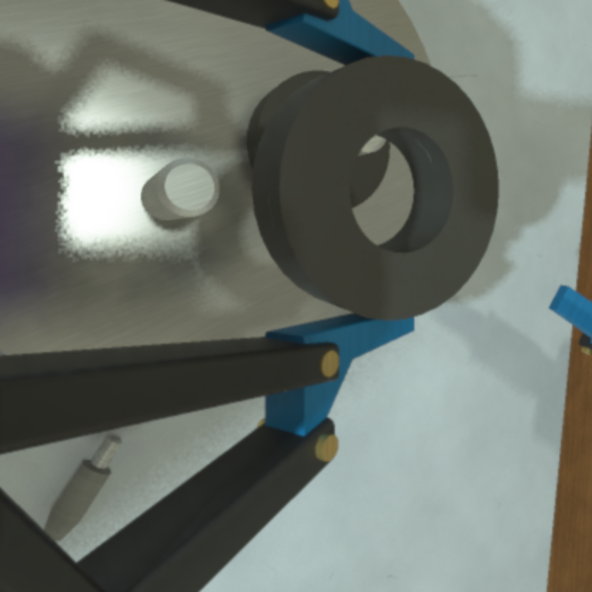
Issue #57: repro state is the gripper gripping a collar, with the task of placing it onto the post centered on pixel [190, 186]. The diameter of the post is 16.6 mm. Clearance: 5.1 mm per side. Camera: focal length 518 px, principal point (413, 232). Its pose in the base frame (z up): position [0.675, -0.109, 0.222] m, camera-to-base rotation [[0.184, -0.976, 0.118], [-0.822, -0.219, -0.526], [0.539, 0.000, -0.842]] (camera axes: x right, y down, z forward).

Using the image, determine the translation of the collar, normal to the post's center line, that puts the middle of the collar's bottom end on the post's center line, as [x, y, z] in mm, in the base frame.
[-4.1, 31.5, 0.0]

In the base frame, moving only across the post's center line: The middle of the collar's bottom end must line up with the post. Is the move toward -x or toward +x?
-x

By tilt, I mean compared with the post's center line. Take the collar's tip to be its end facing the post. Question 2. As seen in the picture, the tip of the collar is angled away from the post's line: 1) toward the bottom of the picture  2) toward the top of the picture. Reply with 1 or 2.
2

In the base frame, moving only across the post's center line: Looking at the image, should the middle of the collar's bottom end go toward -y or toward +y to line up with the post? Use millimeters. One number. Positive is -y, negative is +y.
-31.5

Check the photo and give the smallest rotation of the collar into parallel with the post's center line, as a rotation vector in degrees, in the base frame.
[-4, 3, 0]

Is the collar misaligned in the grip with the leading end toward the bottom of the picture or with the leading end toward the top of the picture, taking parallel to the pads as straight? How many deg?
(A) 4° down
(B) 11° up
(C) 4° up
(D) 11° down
C

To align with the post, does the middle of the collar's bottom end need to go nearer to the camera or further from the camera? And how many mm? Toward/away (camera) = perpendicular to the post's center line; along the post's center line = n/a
29.8 mm nearer

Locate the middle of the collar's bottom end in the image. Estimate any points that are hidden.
(367, 190)

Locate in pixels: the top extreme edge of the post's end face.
(183, 164)

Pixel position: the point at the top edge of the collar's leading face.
(343, 70)

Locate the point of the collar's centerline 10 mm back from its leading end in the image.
(390, 190)

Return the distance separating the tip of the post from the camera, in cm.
15.8 cm

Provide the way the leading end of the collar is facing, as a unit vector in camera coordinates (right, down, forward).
[-0.58, -0.06, 0.81]

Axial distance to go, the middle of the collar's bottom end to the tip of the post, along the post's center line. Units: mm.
Hard to tell when looking along the axis: roughly 35 to 52 mm. A side view would help.

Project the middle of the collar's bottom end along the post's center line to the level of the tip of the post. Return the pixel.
(299, 200)
